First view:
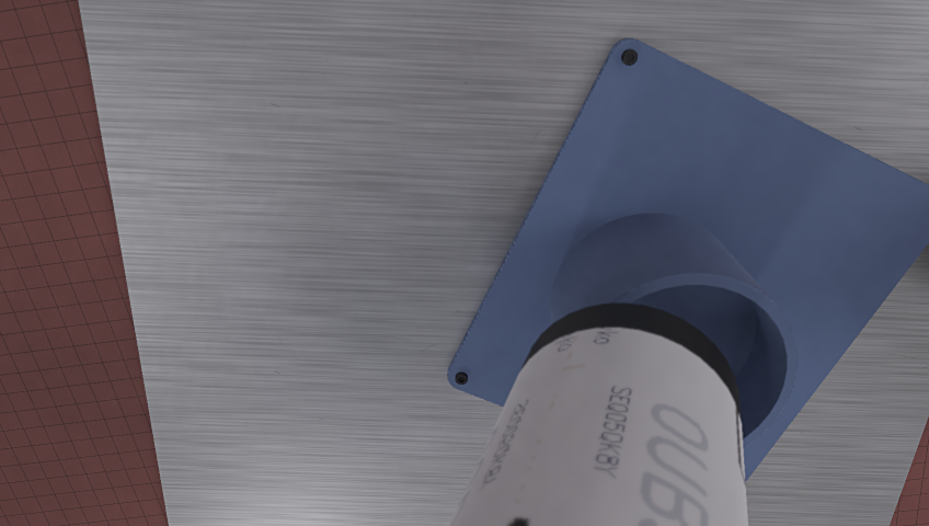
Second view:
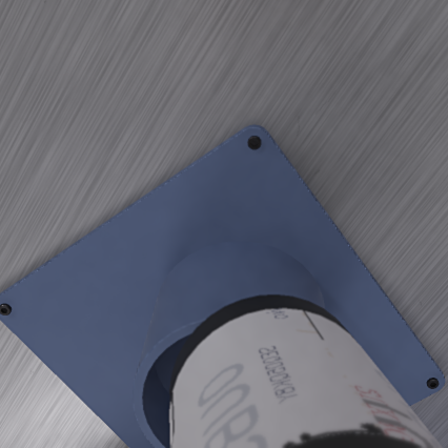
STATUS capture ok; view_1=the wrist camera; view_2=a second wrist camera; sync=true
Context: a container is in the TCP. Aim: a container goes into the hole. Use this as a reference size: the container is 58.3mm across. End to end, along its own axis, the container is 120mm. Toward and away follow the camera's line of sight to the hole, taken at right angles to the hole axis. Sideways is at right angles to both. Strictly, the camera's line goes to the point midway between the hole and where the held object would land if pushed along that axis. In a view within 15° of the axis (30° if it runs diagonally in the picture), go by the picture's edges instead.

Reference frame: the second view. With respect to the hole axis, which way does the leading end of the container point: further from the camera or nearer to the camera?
further

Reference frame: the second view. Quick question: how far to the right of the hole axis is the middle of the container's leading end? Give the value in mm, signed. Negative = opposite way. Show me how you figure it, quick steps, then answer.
Leading end at (267, 386), hole at (235, 403)
Gap along the axis ≈ 10.7 mm
Pushed straight in, it lands at (267, 364)
Its miss has a component of 31.4 px to the right
Scale that way ≈ 3.15 px/mm
Offset = 31.4 / 3.15 = 10.0 mm
Answer: 10.0

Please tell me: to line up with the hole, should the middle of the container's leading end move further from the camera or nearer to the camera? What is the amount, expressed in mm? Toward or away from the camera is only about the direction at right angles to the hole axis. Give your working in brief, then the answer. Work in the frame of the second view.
The second view: leading end at (267, 386), hole at (235, 403)
The first view: leading end at (626, 395), hole at (682, 378)
Let g be the gap along the axis, d the offset away from the second view's camera, and s the offset to the right in the second view
s ≈ 10.0 mm
In the second view it looks -5.3 mm out along the axis: 0.64 g + 0.77 d - 0.03 s = -5.3
In the first view it looks -15.6 mm across the axis (right is positive): 1.0 d + 0.01 s = -15.6
Solving: g = 11.1 mm, d = -15.7 mm
Answer: 15.7 mm further

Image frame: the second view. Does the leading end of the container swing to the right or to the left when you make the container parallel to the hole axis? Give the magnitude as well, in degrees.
8 degrees right
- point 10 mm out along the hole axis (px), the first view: (692, 398)
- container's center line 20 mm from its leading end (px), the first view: (618, 439)
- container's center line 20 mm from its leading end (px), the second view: (279, 417)
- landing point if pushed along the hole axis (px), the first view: (618, 375)
